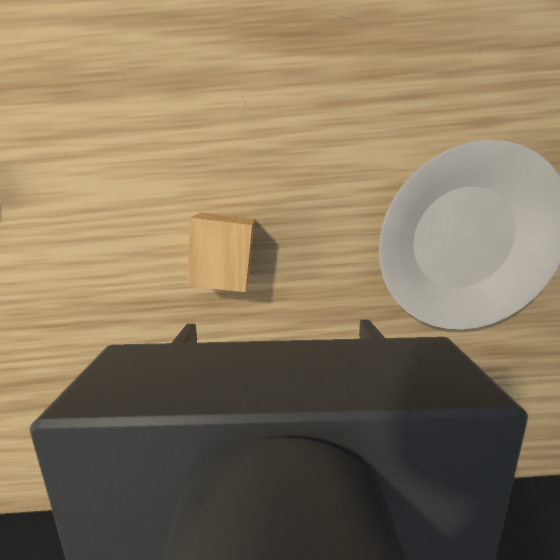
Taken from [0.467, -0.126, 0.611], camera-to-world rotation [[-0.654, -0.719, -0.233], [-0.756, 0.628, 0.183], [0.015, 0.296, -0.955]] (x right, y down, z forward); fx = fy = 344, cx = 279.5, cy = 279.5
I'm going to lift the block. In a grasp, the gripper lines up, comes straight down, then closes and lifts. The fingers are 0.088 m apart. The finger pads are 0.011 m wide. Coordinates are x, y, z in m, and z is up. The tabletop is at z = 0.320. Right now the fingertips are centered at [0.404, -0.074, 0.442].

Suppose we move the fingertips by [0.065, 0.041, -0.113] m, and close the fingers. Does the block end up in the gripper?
No.

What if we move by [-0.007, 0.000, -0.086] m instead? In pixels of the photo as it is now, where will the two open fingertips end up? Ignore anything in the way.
[226, 289] and [338, 287]

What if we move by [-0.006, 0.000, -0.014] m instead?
[209, 328] and [360, 325]

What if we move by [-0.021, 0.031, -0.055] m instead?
[203, 344] and [325, 341]

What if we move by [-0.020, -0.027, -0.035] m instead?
[261, 304] and [399, 301]
